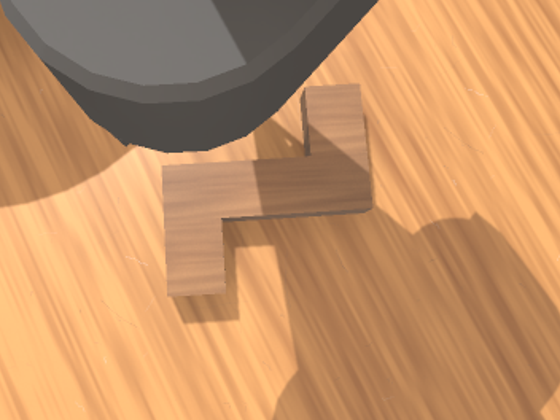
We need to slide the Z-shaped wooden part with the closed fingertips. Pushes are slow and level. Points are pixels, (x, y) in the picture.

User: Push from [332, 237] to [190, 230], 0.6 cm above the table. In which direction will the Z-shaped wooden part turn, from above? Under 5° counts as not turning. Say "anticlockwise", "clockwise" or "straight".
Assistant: clockwise
